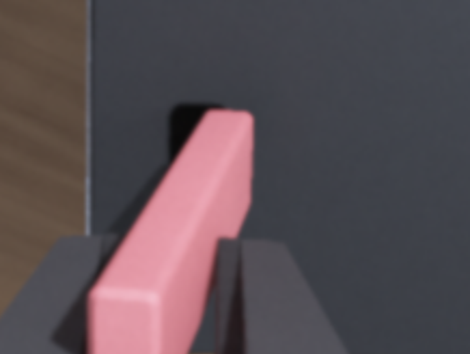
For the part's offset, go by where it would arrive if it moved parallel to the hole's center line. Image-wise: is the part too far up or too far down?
Too far up

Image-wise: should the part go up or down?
Down

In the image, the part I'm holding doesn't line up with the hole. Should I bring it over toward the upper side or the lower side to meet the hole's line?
lower

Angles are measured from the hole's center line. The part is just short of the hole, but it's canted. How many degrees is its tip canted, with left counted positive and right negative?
-8°

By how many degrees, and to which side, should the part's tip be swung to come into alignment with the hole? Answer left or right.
8 degrees, left

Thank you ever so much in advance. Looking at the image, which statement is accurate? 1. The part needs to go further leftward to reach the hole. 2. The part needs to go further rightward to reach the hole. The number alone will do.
1
